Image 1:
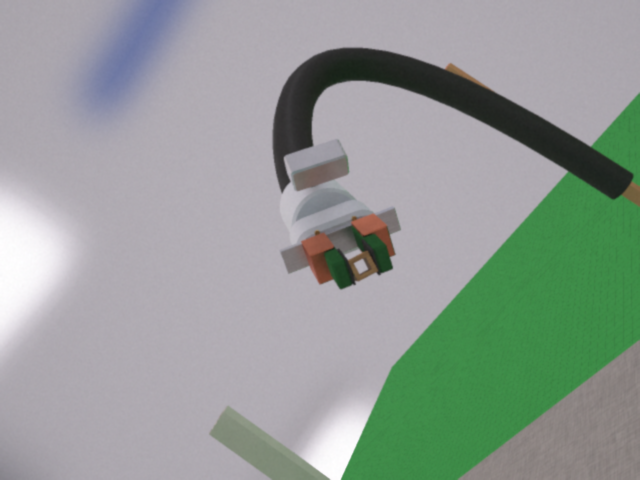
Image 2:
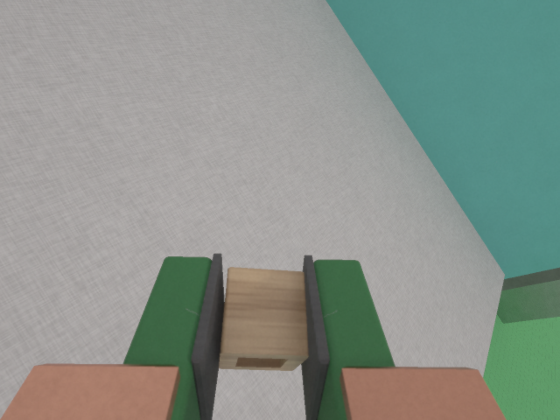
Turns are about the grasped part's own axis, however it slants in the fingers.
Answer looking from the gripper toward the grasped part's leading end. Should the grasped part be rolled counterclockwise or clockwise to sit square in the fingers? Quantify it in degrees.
6 deg counterclockwise
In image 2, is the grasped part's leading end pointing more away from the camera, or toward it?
Away
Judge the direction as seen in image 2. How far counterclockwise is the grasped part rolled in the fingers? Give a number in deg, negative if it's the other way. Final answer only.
-6
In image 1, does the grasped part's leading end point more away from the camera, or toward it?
Toward
